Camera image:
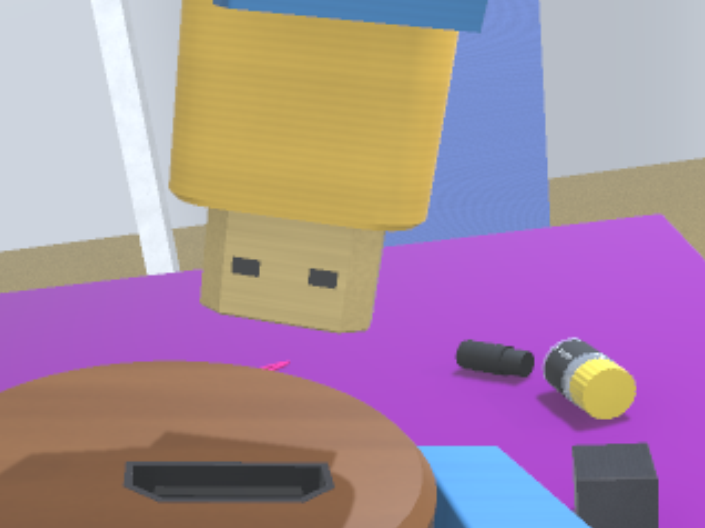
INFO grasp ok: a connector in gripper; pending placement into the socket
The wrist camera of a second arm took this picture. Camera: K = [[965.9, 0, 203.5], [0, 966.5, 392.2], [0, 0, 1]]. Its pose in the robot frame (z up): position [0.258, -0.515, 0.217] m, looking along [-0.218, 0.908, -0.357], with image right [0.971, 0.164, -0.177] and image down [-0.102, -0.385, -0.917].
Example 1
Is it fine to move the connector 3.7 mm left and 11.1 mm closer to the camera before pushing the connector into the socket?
No. Tilt the connector's rear end 4 degrees left, pivoting on its tip. Twist it 17 degrees counterclockwise, as seen from its rear end. Then make that move, and slide it straight in.

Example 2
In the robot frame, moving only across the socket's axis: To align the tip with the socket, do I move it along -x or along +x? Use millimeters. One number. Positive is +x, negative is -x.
-2.5

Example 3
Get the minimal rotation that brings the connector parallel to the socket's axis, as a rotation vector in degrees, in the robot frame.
[2, -4, 0]

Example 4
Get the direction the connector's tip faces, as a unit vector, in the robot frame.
[-0.26, -0.03, -0.97]

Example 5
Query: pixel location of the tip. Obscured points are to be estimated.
(283, 317)

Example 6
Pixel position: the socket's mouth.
(228, 481)

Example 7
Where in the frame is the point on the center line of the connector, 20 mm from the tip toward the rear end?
(314, 59)
